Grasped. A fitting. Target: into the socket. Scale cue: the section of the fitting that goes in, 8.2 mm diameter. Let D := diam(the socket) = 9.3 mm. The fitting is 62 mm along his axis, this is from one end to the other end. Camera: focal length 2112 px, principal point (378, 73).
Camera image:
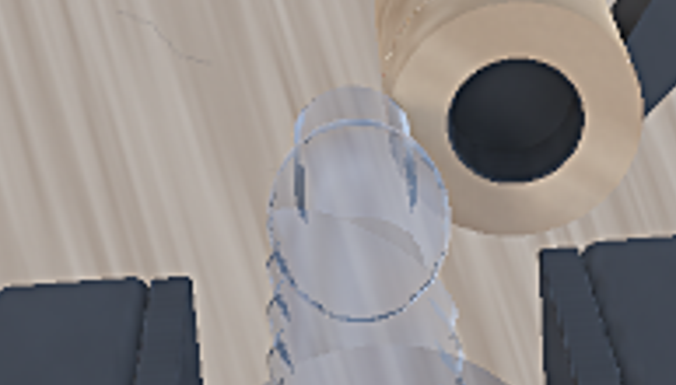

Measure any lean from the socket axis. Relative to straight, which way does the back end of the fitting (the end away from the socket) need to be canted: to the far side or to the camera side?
Camera side
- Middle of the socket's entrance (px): (515, 121)
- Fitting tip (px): (351, 134)
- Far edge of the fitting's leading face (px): (360, 182)
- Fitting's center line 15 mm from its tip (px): (360, 247)
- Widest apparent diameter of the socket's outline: 133 px
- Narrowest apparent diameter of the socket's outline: 120 px
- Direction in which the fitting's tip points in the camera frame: [-0.05, -0.45, 0.89]
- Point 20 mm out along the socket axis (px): (549, 253)
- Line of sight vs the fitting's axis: 28.7°
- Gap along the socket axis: 0.4 mm
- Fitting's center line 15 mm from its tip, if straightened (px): (359, 232)
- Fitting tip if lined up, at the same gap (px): (516, 124)
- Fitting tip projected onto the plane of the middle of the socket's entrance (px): (351, 132)
